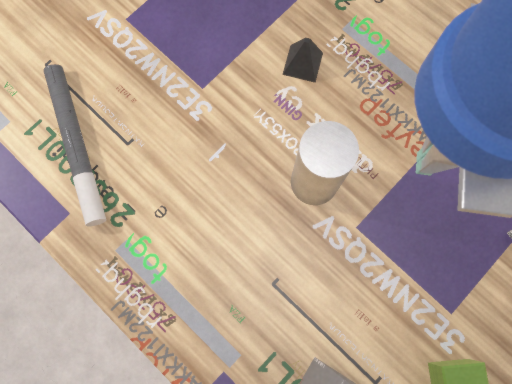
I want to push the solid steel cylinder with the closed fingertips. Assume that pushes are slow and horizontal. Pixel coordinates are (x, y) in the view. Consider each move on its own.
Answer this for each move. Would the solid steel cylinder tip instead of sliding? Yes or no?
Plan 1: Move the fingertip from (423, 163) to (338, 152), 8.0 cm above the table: Yes
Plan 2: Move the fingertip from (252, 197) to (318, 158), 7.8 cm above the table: Yes
